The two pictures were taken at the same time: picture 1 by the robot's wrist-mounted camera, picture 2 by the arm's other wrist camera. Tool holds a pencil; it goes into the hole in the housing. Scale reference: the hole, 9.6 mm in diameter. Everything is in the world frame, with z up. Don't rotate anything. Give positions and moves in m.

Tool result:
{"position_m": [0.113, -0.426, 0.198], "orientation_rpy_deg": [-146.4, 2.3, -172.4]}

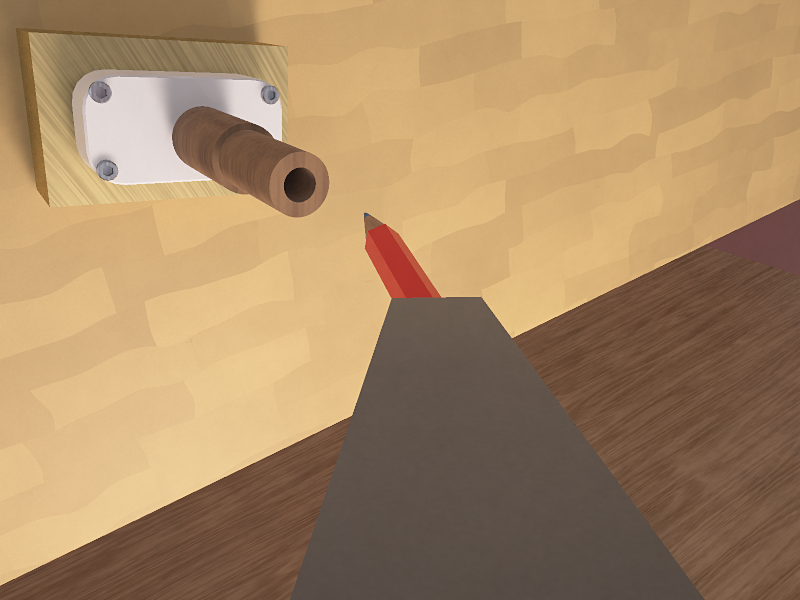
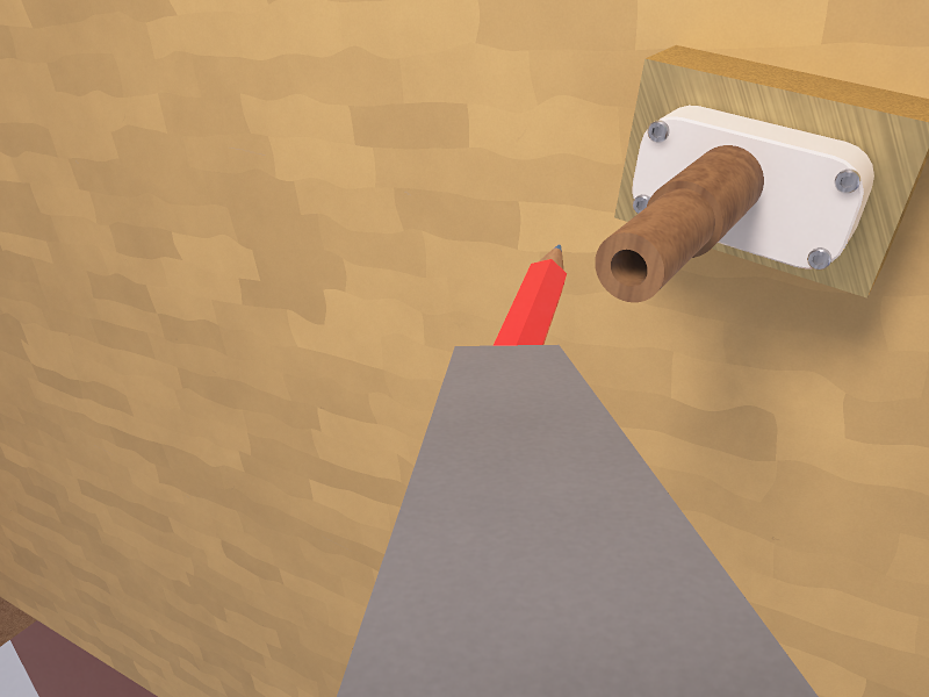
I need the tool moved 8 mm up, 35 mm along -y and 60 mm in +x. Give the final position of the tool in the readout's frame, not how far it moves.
[0.173, -0.461, 0.206]
